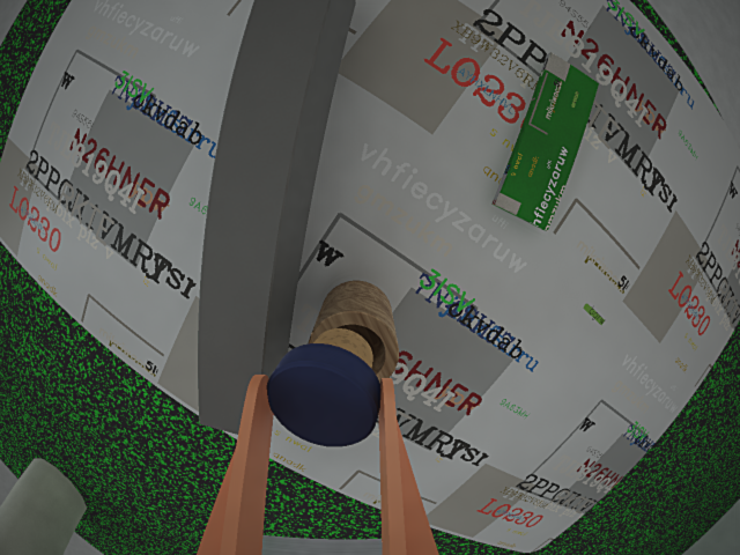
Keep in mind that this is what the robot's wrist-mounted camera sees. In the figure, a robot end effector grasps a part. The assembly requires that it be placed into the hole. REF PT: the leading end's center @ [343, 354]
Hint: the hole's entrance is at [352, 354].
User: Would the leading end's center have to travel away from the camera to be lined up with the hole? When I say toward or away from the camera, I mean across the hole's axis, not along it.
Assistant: Yes

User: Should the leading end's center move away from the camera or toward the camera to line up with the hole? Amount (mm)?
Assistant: Away, 4 mm

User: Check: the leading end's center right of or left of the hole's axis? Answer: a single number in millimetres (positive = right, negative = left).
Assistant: -3

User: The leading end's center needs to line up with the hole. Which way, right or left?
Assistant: Right

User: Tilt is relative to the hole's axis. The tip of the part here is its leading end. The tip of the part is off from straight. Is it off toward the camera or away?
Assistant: toward

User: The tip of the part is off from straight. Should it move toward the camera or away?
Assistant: away

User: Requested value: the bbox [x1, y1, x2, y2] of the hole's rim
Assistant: [320, 324, 385, 383]

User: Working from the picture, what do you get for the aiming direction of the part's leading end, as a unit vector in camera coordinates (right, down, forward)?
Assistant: [0.18, -0.37, 0.91]

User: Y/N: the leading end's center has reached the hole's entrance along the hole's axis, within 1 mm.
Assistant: No

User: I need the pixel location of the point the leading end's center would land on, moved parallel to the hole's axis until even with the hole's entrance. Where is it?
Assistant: [344, 344]

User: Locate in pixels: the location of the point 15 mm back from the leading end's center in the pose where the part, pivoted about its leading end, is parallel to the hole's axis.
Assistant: [339, 377]

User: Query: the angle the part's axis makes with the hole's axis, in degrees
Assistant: 13 deg
